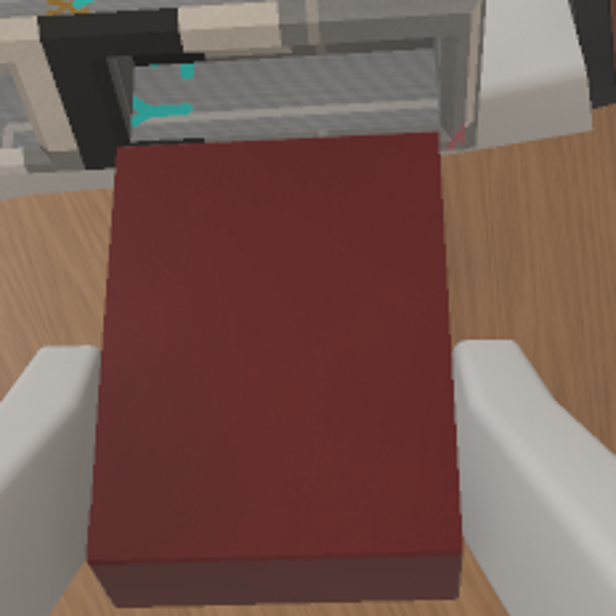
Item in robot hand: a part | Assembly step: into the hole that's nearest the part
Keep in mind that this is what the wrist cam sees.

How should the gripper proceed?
Shift the part 5.6 mm to the near side. Then guide it straight in.
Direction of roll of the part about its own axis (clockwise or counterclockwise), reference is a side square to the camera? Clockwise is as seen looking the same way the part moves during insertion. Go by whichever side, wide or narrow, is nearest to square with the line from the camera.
Counterclockwise
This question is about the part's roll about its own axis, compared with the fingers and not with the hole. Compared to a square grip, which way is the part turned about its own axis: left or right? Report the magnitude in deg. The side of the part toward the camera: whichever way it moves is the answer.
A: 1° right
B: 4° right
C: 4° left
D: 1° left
C
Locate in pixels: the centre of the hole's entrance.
(278, 101)
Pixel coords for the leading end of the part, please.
(281, 173)
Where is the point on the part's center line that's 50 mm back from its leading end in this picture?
(279, 461)
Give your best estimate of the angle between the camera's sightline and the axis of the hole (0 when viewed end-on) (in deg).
50°
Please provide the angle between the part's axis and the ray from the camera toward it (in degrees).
53°
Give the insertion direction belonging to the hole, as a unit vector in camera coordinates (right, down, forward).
[-0.01, -0.90, 0.45]
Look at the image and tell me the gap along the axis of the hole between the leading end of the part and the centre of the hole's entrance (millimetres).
9.8 mm
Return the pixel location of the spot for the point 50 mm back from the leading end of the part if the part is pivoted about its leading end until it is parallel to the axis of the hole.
(283, 461)
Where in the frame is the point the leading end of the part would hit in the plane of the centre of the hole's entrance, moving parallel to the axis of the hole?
(281, 124)
